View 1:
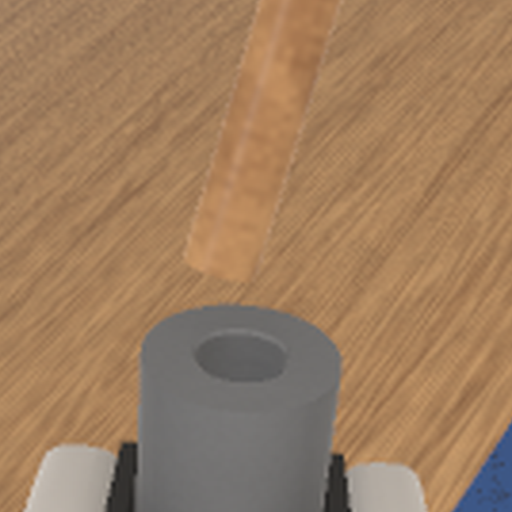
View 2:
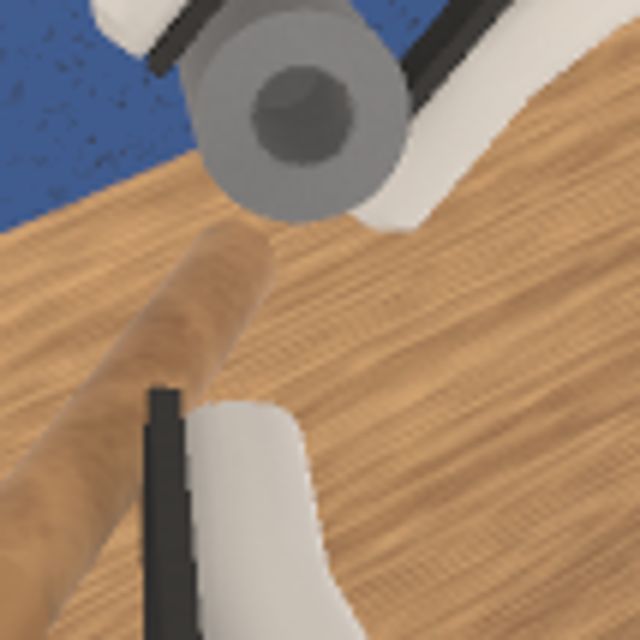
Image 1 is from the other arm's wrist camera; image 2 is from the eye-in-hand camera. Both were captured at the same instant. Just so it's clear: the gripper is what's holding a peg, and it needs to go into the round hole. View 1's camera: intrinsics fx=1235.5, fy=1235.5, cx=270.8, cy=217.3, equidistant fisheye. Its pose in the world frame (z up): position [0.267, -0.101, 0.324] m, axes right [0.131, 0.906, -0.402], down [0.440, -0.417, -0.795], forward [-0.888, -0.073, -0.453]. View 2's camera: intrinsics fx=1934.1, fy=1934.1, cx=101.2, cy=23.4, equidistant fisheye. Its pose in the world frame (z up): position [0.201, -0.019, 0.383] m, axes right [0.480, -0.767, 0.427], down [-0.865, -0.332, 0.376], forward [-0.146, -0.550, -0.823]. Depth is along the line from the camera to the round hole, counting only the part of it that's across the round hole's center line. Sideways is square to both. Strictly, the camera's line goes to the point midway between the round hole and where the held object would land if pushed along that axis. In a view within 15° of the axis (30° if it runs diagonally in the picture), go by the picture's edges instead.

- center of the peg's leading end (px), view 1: (219, 268)
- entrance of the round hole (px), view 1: (241, 355)
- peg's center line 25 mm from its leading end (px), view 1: (298, 8)
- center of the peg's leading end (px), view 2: (234, 264)
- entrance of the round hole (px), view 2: (302, 118)
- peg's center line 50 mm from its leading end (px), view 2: (15, 566)
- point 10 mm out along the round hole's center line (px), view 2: (317, 147)
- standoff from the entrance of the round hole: 1.6 mm
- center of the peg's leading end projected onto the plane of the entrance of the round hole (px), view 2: (232, 258)
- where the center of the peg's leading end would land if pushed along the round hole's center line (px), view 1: (218, 282)
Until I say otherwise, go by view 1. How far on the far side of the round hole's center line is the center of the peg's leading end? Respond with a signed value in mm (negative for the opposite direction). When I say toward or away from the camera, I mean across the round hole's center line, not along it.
12.3
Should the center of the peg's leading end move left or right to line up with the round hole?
right
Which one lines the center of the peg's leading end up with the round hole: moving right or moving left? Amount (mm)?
right, 2.5 mm
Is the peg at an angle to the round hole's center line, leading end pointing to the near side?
yes
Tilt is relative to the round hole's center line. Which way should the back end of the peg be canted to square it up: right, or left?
It should be canted left.
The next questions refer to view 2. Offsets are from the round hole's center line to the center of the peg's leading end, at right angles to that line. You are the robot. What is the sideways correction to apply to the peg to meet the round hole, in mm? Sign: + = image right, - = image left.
+9.0 mm
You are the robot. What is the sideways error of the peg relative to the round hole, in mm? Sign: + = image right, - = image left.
-9.0 mm
